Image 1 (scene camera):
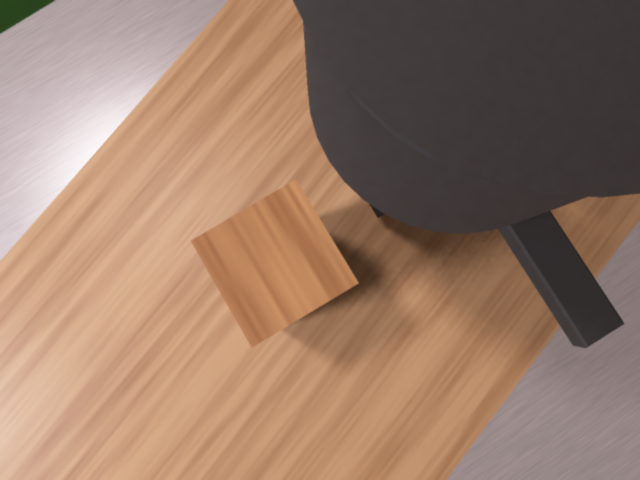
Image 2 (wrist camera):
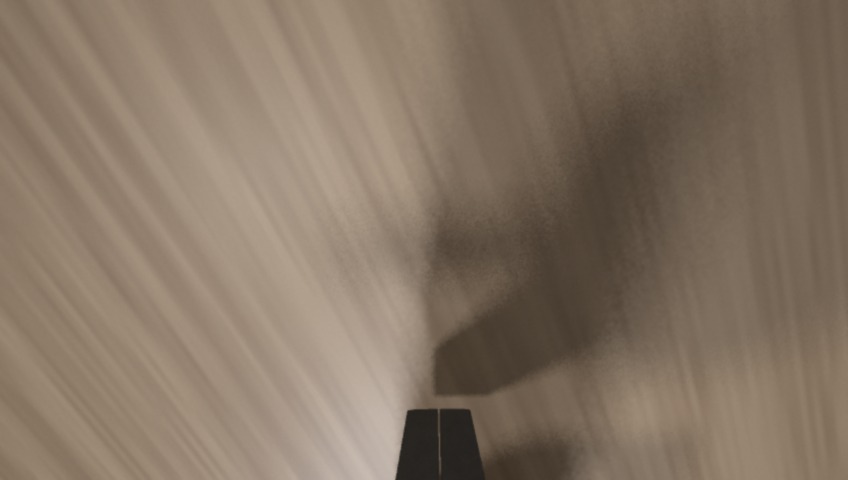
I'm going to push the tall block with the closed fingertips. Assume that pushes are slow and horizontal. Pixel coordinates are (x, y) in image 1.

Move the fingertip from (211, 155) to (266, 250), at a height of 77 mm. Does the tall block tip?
Yes.
